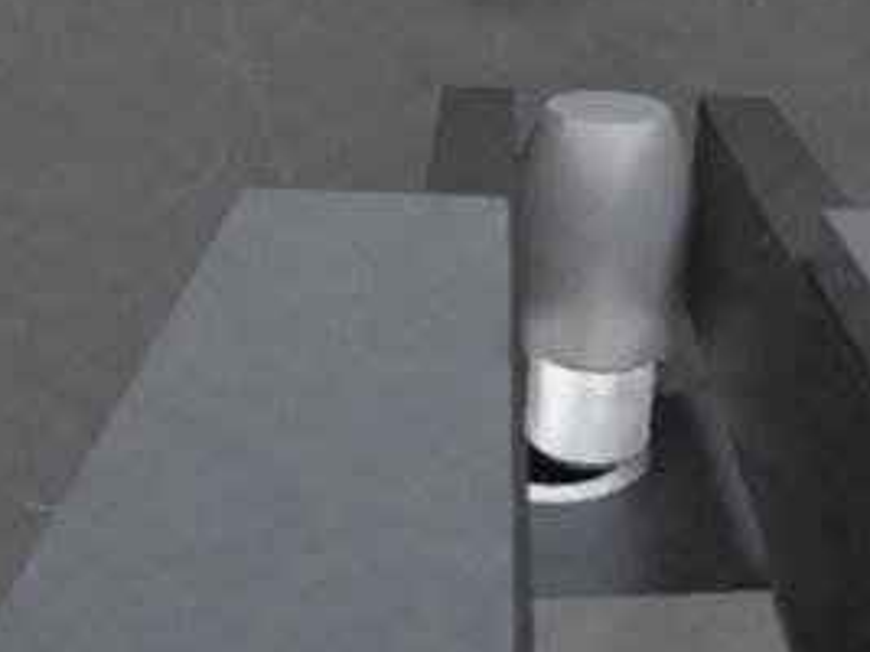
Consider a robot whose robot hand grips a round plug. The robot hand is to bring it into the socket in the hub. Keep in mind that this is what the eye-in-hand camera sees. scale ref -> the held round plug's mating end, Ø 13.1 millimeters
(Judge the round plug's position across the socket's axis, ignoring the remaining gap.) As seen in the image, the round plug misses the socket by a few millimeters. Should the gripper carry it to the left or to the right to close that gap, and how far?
To the left, 3.0 mm

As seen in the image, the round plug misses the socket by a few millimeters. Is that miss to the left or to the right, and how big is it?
To the right, 3.0 mm

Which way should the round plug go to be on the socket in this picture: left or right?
left

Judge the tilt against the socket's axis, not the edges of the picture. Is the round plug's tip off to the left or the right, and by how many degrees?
The left, 5°

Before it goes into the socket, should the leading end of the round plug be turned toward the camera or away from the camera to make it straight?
toward
